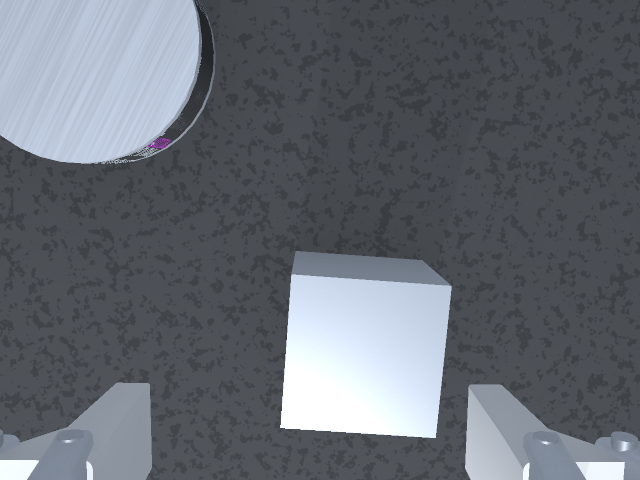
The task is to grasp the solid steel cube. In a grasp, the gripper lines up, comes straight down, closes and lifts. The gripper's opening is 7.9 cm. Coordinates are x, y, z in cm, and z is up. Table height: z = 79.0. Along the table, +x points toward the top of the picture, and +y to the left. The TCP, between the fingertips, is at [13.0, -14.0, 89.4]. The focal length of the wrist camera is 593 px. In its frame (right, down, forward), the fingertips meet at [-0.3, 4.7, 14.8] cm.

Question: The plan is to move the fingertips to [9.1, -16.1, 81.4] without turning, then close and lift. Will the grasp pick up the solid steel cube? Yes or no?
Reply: No

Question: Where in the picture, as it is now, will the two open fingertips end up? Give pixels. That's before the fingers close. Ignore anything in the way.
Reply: [261, 434] and [462, 434]

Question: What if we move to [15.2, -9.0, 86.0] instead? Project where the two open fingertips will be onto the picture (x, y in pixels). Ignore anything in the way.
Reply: [9, 310] and [272, 312]

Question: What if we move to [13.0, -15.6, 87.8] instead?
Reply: [223, 401] and [508, 402]

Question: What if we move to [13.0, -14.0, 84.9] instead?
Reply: [188, 366] and [431, 367]

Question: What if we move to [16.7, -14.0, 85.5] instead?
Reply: [180, 256] and [438, 258]

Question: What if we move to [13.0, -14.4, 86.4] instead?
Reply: [188, 383] and [452, 384]

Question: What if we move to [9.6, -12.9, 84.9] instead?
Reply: [155, 466] and [393, 466]
